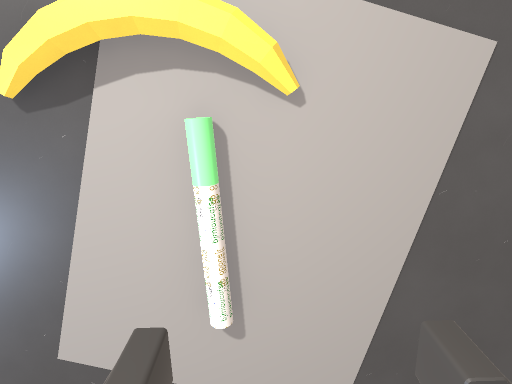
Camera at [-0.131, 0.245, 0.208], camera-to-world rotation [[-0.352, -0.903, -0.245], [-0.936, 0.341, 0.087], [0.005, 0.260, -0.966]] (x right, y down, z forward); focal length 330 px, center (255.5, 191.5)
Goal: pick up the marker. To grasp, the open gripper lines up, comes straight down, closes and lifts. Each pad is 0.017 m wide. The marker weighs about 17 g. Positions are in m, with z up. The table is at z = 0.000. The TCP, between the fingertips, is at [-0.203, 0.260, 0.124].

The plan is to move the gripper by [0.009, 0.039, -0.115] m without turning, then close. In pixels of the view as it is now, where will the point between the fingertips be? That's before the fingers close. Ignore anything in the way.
[210, 228]

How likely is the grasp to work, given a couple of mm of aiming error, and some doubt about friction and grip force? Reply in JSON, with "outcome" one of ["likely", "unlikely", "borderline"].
{"outcome": "borderline"}

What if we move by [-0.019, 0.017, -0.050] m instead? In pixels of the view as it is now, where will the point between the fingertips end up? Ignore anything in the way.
[260, 315]

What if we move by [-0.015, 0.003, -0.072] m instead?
[281, 276]

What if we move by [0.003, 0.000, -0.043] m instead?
[279, 272]

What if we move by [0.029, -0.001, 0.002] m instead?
[263, 274]

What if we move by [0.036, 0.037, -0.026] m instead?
[158, 253]

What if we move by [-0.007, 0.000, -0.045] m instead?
[287, 290]

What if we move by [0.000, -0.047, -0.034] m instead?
[396, 252]

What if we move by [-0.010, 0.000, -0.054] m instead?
[287, 283]
